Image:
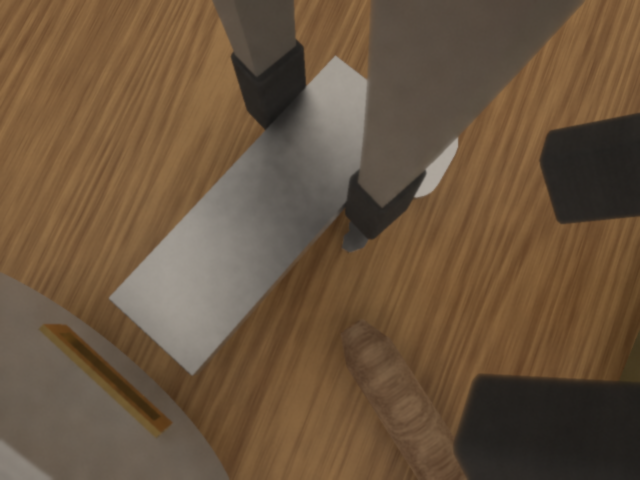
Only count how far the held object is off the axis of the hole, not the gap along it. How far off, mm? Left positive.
-1 mm

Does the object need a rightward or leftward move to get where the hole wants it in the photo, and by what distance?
Leftward, 1 mm

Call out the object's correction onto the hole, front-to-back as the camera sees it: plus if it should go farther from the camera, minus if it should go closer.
-8 mm

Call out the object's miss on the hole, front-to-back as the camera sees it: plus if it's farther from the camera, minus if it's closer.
+8 mm

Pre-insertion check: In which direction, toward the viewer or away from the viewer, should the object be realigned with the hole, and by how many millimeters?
Toward the viewer, 8 mm
